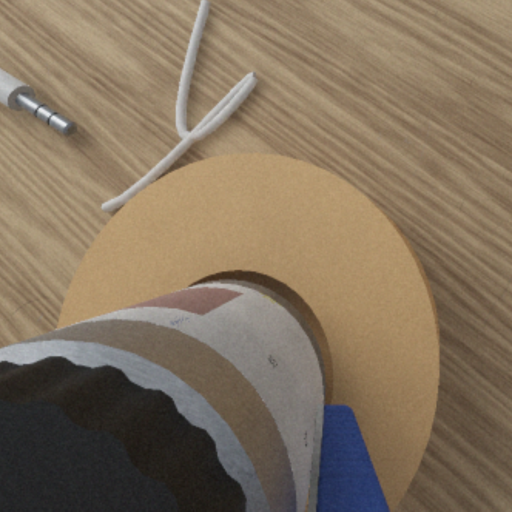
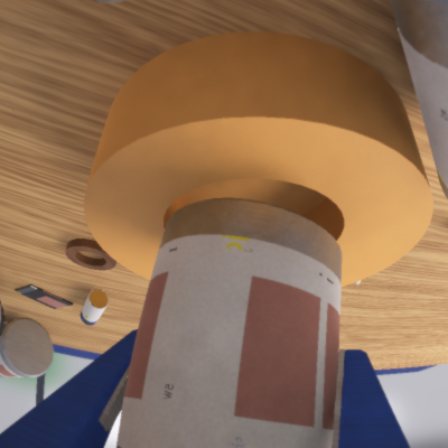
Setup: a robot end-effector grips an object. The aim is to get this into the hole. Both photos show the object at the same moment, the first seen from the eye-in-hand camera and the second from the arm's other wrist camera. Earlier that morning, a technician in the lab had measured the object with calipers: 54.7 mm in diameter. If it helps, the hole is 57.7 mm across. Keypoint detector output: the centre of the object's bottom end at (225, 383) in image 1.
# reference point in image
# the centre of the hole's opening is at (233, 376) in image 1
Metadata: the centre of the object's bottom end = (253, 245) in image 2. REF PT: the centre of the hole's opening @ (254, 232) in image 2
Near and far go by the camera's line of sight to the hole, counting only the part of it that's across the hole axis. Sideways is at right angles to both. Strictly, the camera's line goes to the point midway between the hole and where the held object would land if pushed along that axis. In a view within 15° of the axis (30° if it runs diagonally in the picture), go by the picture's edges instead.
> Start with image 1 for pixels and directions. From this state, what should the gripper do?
Tilt the object's back end 7° up in the image and 7° away from the camera, pivoting on its leading end. Then push it straight in.
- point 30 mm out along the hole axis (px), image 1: (177, 406)
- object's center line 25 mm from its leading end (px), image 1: (195, 417)
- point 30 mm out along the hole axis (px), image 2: (258, 323)
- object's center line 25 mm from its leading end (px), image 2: (241, 322)
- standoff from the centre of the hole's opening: 5.2 mm
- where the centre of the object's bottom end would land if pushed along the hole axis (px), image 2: (253, 230)
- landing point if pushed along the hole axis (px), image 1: (233, 379)

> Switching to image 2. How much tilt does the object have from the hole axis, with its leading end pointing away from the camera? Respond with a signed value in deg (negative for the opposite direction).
+1

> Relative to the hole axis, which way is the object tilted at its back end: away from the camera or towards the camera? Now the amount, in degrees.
1° towards
